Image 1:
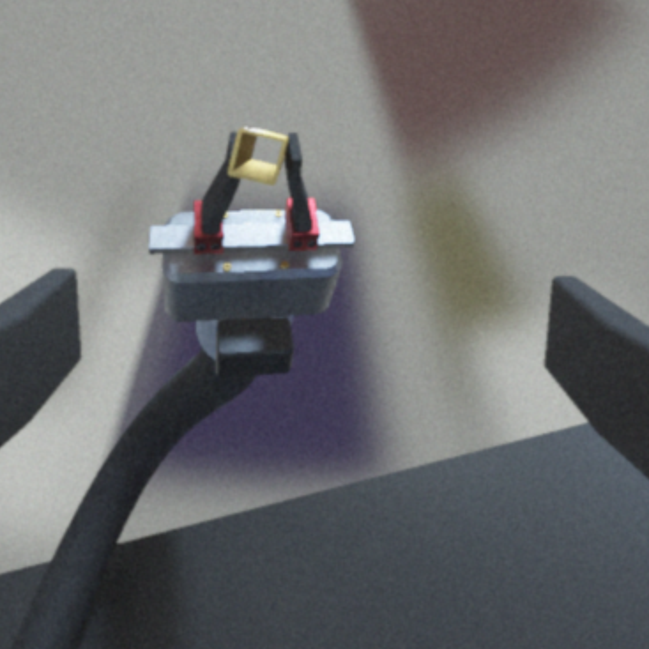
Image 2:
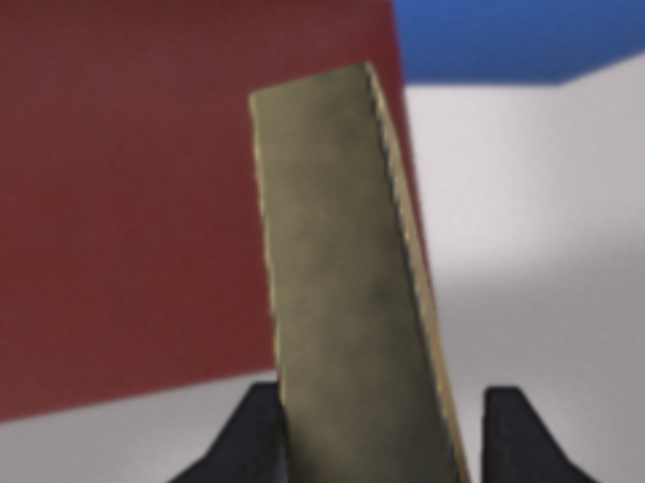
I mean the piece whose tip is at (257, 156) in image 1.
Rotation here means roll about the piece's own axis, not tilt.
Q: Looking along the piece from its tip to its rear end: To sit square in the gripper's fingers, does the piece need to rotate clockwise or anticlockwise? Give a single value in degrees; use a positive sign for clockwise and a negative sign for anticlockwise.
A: -13
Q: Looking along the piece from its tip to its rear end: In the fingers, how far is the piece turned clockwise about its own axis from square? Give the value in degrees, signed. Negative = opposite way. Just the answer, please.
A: 13
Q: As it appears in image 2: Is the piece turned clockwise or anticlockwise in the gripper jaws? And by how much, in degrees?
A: anticlockwise, 13°
